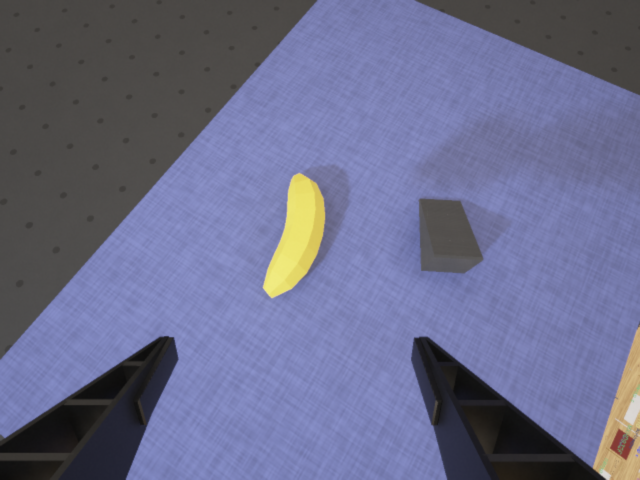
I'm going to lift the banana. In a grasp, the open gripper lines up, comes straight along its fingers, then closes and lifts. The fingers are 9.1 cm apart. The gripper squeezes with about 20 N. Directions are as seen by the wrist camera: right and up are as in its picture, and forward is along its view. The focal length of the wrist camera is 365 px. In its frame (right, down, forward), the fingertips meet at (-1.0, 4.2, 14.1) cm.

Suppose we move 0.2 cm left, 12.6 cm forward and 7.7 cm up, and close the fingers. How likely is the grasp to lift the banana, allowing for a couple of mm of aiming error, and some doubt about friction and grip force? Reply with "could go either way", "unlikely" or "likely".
could go either way
